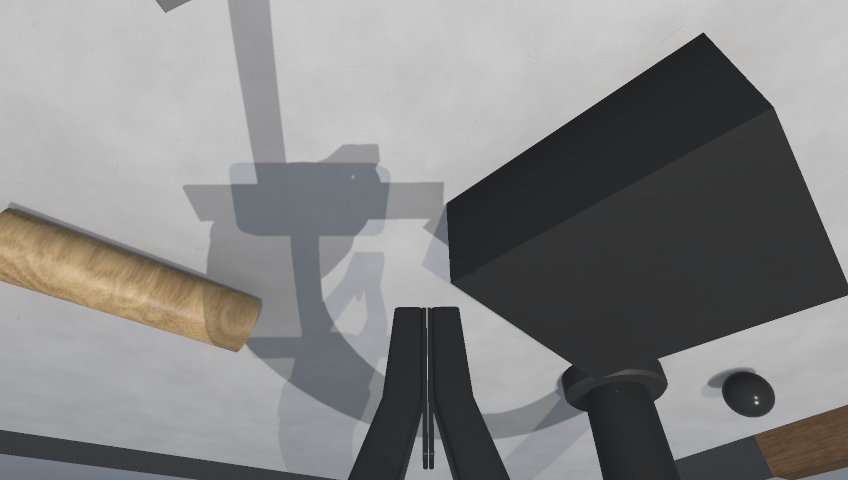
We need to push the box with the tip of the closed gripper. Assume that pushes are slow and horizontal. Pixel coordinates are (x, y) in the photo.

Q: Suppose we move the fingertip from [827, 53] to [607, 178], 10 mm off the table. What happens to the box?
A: It slides, and turns counterclockwise by about 30° (seen from above).
